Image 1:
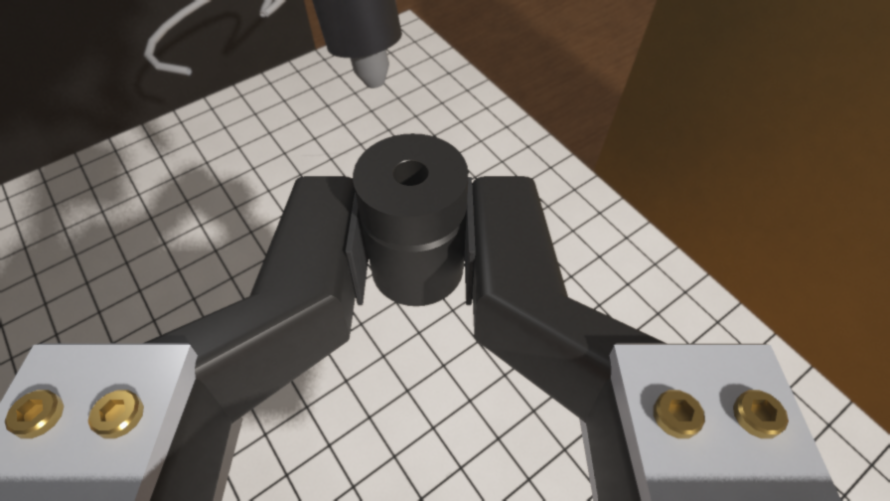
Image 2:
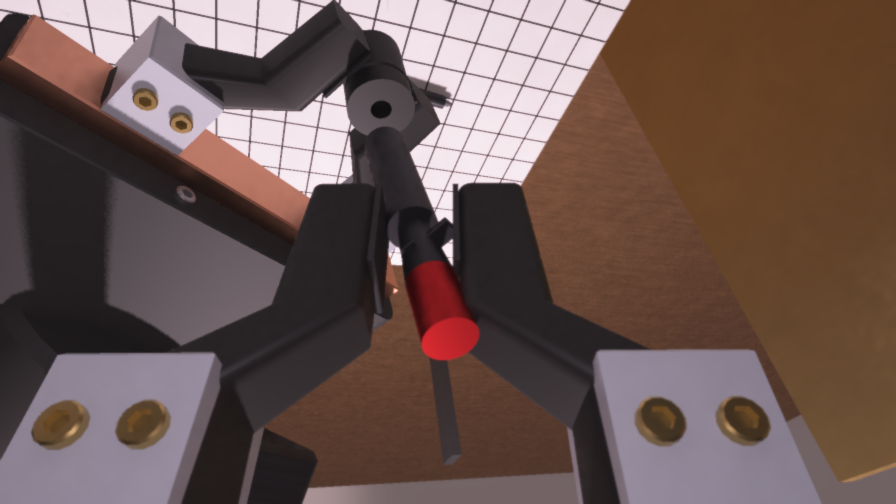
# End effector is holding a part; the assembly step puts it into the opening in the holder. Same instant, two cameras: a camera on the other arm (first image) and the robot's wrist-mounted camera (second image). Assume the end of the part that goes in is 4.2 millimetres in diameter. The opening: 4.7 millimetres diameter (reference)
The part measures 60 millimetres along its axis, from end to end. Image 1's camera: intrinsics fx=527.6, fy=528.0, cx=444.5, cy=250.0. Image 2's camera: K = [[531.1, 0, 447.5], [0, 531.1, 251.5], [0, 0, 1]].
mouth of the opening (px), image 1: x=410, y=172
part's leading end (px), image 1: x=375, y=83
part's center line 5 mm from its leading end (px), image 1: x=364, y=41
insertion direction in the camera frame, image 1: [0.00, 0.59, 0.81]
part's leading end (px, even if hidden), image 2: x=381, y=135
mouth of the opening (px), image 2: x=381, y=109
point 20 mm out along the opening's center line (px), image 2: x=392, y=165
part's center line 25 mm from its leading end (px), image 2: x=401, y=195
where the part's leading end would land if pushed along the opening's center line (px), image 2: x=374, y=98
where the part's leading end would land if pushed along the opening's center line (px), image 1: x=386, y=168
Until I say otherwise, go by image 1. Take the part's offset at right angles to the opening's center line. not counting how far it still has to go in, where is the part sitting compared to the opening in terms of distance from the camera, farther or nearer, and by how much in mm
farther, 1 mm
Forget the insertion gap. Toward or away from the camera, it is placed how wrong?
Too far away from the camera
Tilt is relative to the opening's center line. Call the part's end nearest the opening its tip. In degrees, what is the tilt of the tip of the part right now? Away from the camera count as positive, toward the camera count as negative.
-10°
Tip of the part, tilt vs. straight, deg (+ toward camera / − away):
10°
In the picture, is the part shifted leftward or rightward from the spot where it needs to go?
It's shifted leftward.
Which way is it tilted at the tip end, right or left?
right
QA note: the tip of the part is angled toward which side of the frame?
Right
